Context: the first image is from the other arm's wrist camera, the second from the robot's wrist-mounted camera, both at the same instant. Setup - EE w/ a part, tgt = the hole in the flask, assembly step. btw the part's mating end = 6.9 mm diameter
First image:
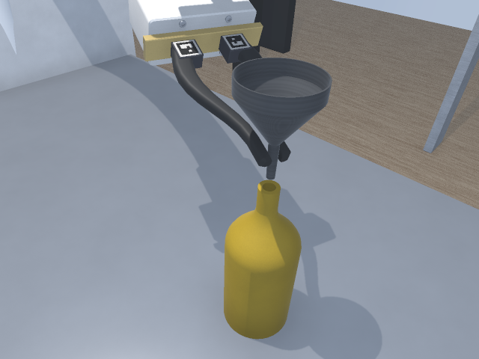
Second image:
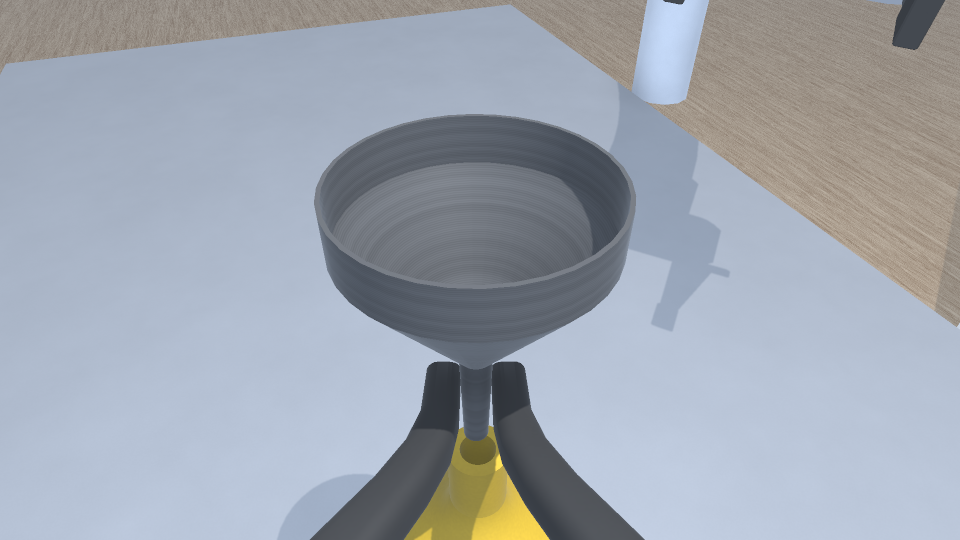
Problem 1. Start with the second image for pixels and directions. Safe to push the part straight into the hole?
Yes. It's lined up and straight, so guide it straight in.

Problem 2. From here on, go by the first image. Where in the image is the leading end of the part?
x=270, y=176

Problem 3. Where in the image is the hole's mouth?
x=269, y=187

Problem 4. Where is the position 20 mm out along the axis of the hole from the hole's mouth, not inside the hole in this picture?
x=272, y=160

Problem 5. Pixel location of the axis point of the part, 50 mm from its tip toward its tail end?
x=278, y=102

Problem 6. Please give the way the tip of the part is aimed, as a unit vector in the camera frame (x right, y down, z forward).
[-0.03, 0.78, 0.62]

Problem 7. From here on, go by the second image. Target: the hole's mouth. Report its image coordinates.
x=477, y=448

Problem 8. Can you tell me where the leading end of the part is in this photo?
x=476, y=430

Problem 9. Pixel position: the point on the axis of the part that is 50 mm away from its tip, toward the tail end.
x=475, y=257

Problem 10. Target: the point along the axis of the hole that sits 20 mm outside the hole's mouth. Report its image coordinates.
x=477, y=393

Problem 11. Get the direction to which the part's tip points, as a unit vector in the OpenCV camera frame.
[0.00, 0.77, 0.64]

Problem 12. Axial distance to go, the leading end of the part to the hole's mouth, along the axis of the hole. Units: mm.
7.6 mm

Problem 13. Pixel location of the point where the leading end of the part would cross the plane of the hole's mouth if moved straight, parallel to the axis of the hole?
x=476, y=450

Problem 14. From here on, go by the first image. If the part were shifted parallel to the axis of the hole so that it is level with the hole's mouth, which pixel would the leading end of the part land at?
x=269, y=186
